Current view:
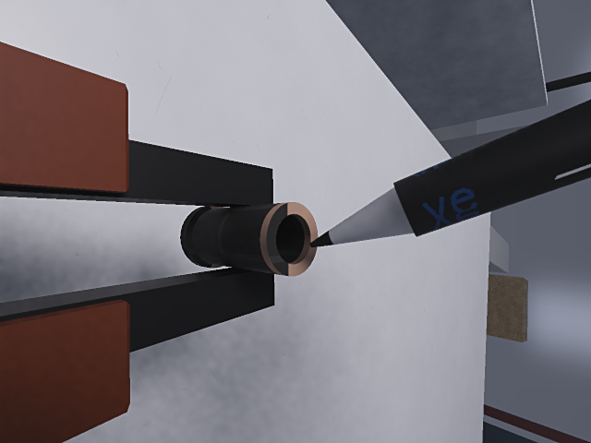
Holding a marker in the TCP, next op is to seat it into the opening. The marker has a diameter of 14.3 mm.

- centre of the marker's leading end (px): [311, 245]
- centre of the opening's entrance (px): [294, 239]
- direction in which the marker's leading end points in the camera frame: [-0.85, 0.37, 0.38]
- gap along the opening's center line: 6.0 mm
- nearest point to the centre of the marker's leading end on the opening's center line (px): [310, 239]
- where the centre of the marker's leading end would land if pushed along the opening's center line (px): [295, 244]
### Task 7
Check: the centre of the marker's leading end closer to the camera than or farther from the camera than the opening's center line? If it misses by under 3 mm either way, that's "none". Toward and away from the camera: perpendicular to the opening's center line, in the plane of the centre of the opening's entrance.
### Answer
none
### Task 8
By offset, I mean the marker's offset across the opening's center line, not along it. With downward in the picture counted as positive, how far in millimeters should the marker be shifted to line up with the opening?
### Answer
-1.6 mm
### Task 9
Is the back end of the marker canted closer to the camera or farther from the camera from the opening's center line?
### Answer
farther
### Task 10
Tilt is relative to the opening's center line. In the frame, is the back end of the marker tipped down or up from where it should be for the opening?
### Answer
up
